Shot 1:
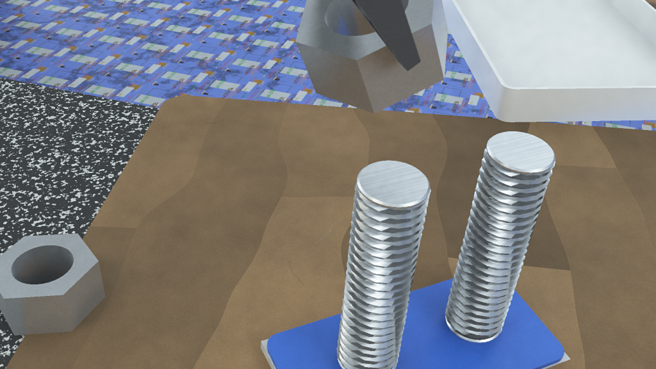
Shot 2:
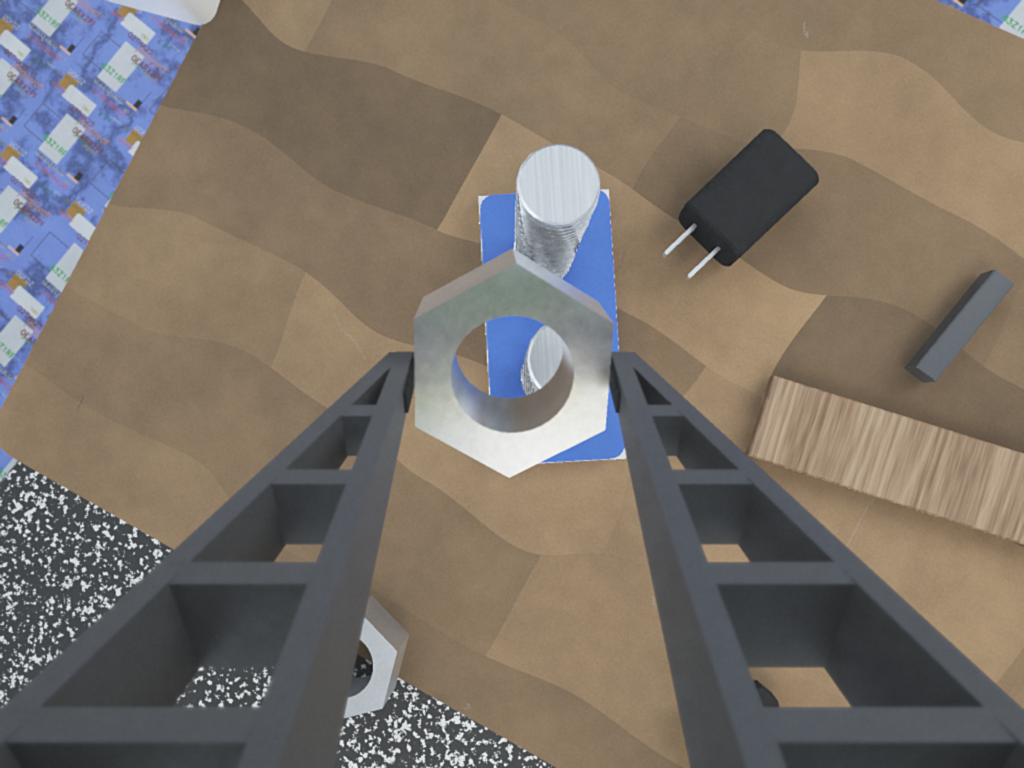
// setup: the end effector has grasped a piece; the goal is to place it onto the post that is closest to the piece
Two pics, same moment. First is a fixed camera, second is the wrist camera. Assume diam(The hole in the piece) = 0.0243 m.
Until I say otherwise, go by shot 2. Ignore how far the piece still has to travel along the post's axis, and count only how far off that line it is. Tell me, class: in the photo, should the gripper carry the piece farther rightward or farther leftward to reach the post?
It should carry it farther rightward.

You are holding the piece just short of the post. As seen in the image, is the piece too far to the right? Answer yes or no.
No

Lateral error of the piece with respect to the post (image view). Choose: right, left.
Left

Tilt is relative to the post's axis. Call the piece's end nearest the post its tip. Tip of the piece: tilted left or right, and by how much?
Left by 2°

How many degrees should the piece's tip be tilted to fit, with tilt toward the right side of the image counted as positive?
2°

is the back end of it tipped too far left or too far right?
right

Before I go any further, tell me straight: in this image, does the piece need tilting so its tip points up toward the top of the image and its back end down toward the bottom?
No

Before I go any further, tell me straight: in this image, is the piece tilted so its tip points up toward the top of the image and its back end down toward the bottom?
Yes

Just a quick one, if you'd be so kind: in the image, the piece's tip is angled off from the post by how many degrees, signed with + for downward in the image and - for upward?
-22°
